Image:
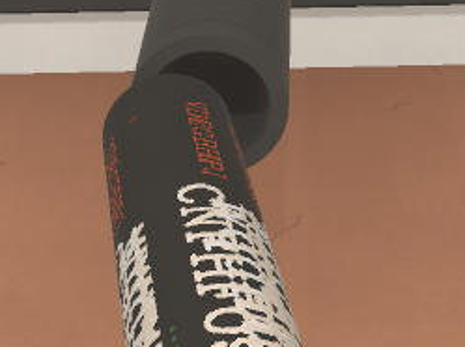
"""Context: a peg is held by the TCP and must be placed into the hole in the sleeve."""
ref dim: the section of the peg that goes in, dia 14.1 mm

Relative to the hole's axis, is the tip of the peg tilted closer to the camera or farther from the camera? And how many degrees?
Farther, 5.4 degrees
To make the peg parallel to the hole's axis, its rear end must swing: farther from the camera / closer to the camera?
Farther
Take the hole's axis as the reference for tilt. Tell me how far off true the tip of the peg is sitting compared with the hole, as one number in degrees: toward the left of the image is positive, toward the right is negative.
10.7°
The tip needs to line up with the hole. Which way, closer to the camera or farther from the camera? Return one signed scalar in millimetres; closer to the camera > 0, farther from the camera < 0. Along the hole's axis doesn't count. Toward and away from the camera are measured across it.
0
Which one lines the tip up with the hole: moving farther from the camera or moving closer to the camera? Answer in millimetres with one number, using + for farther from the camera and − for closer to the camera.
0
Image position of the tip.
x=167, y=133
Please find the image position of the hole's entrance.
x=208, y=107
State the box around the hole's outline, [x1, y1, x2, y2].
[146, 51, 270, 161]
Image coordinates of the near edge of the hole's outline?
x=217, y=51
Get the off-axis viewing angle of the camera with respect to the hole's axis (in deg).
30.6 degrees
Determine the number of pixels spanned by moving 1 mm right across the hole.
8.7
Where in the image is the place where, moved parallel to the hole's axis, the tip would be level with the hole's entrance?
x=173, y=99
